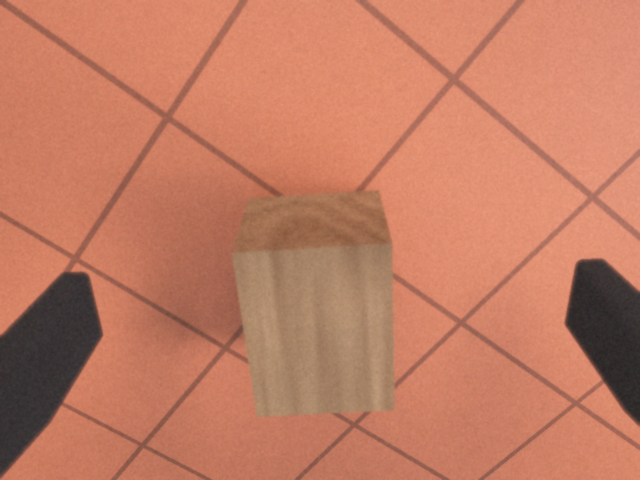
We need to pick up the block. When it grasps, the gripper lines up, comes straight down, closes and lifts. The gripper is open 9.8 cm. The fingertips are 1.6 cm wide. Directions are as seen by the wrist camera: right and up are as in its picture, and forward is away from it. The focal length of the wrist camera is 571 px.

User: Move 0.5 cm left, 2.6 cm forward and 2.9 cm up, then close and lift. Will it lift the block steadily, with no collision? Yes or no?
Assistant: No
